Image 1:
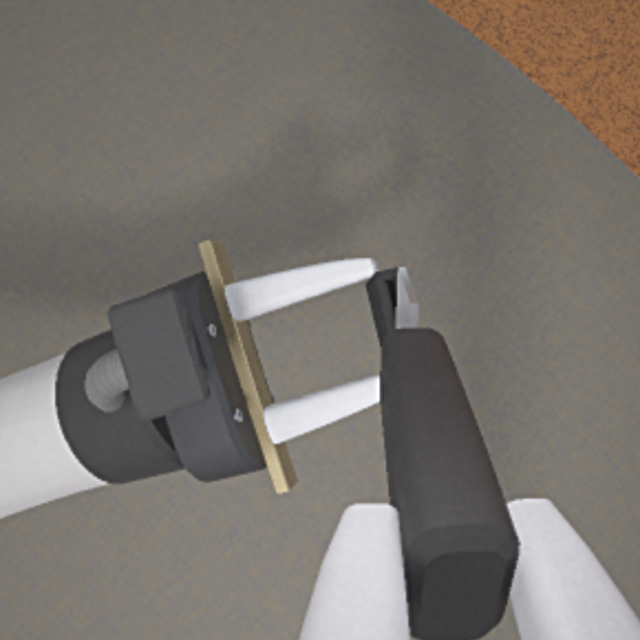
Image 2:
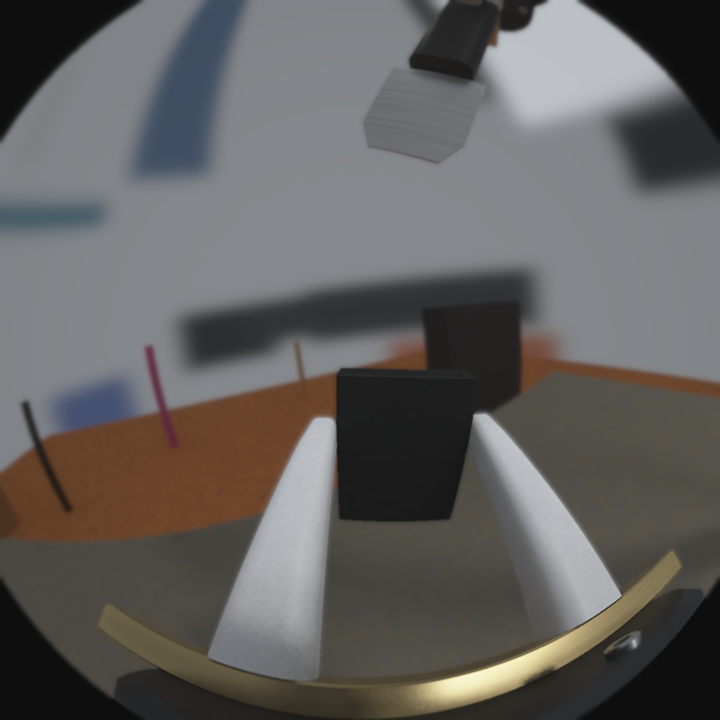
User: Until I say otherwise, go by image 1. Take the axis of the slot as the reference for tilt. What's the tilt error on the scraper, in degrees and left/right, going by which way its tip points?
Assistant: 2° right

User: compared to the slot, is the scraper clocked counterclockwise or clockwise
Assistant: clockwise

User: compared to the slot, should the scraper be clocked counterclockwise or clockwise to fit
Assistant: counterclockwise

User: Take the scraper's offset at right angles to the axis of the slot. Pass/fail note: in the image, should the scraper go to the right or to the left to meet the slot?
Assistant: To the right

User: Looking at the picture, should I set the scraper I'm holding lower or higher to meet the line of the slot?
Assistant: lower

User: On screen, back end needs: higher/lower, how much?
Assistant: Higher, 22°

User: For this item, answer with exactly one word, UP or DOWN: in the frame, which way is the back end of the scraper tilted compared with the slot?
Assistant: DOWN

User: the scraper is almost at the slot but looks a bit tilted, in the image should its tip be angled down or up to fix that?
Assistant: its tip should be angled down.
